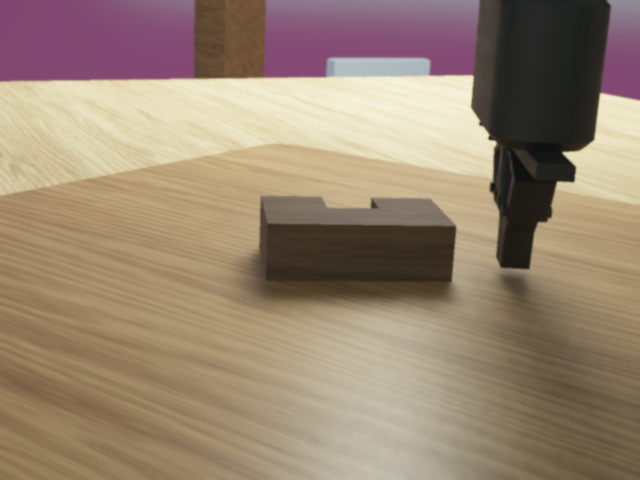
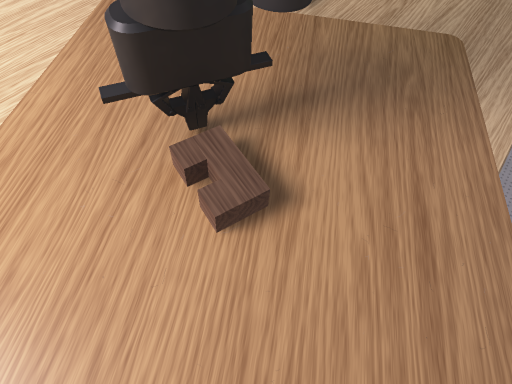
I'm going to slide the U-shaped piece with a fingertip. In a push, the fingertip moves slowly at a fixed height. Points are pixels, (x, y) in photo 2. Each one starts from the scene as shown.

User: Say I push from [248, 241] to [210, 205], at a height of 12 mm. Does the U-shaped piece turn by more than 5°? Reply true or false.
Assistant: true

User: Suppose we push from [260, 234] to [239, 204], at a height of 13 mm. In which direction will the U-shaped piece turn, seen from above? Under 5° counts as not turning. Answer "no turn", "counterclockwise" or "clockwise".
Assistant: no turn

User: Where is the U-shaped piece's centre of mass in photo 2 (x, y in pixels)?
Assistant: [220, 175]

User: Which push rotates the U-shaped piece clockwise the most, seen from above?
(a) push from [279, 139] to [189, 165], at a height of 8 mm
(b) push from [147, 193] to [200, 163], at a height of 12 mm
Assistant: (b)
